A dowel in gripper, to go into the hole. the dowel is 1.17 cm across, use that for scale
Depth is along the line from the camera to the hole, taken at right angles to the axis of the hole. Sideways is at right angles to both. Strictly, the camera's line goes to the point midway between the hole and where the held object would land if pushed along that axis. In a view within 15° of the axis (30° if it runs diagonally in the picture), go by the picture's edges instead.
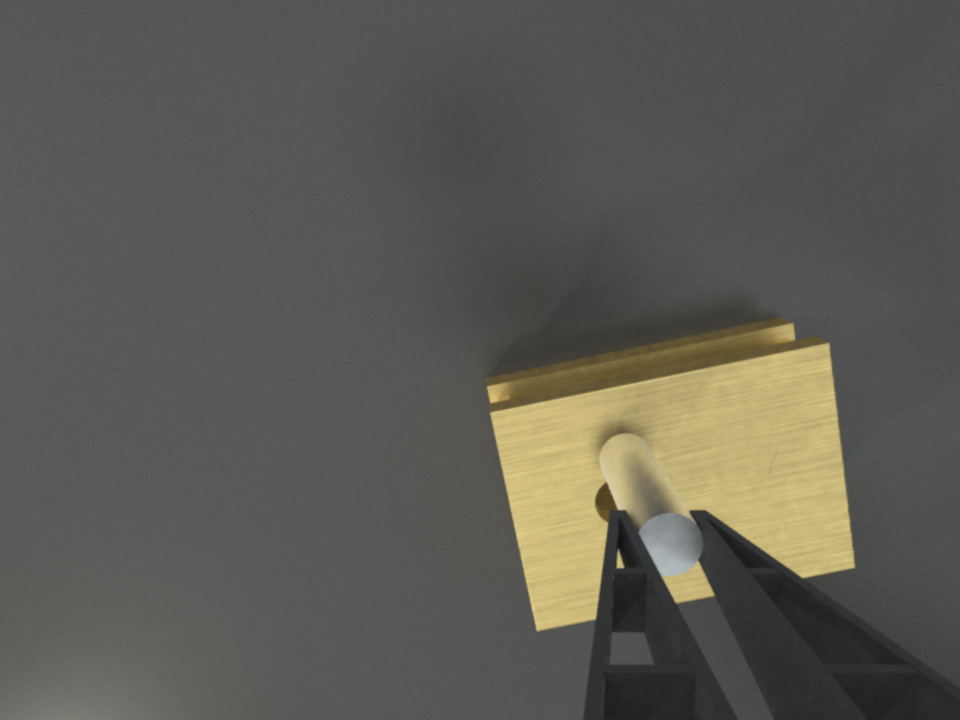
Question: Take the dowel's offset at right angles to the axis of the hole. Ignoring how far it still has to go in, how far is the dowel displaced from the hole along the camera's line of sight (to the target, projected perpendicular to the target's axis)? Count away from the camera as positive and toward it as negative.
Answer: -10.9 mm
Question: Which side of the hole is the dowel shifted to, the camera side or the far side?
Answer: The camera side, 10.9 mm.
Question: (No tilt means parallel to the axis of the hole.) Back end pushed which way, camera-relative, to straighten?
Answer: Away from the camera.
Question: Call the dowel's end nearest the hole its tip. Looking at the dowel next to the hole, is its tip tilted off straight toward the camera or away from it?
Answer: Its tip is tilted off away from the camera.
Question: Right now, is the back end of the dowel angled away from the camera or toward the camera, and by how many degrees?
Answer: Toward the camera, 2 degrees
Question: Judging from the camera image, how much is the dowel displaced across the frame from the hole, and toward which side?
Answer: 5.3 mm toward the right
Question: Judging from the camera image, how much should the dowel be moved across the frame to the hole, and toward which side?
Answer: 5.3 mm toward the left
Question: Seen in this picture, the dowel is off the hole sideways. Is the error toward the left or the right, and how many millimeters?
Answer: Toward the right, 5.3 mm
